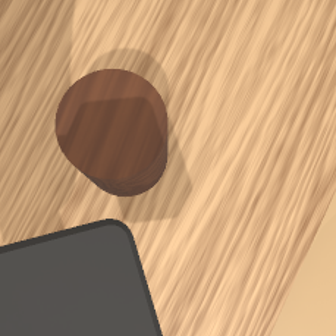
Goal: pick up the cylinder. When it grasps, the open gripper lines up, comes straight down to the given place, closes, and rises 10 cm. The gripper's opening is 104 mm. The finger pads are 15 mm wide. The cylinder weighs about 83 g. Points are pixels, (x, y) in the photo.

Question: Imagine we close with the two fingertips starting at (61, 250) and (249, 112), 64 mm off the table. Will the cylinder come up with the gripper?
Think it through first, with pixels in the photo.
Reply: Way in: clear.
The fingers overlap it by 12 mm from their tips.
They meet a corner or a slope.
That's too steep for friction to hold.
Answer: No
